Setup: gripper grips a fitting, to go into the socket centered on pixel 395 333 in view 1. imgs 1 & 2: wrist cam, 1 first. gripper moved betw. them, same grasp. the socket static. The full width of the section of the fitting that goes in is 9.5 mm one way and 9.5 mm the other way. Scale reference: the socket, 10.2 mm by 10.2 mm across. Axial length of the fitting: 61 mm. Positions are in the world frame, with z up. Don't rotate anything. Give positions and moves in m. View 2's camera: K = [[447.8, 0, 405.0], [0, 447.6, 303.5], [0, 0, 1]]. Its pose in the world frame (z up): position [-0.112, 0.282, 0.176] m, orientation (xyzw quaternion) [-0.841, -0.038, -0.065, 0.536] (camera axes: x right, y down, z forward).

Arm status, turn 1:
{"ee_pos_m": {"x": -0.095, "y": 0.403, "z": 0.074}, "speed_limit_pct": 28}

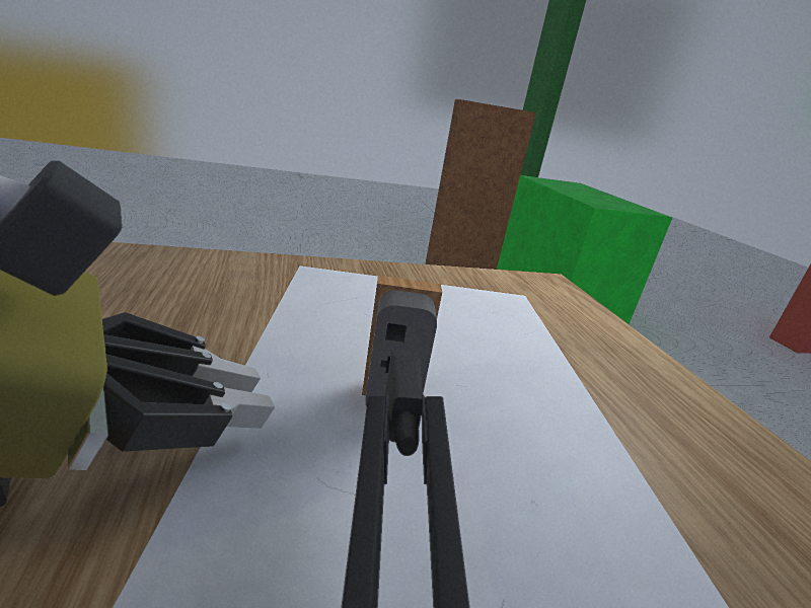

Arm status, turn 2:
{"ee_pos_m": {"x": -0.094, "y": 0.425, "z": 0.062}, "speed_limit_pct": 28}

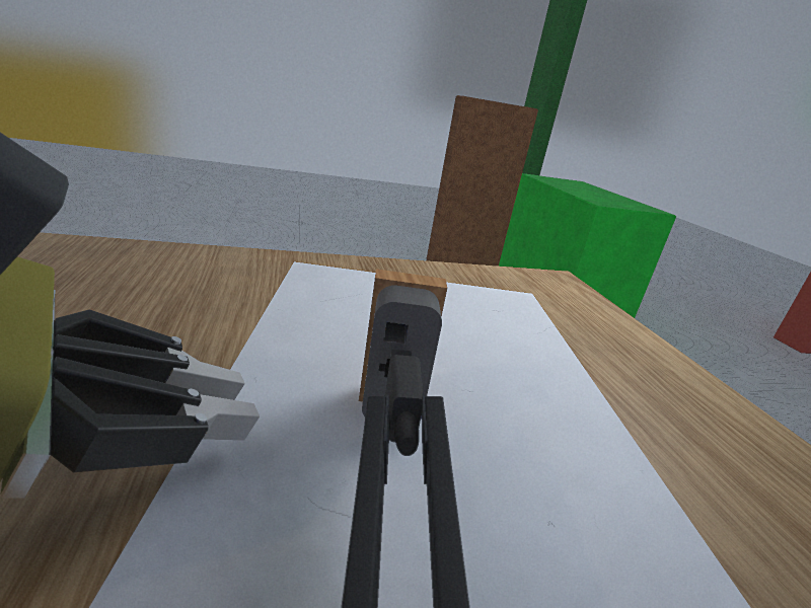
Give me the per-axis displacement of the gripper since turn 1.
{"x": 0.001, "y": 0.022, "z": -0.012}
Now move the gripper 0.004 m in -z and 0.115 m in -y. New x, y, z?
{"x": -0.094, "y": 0.310, "z": 0.058}
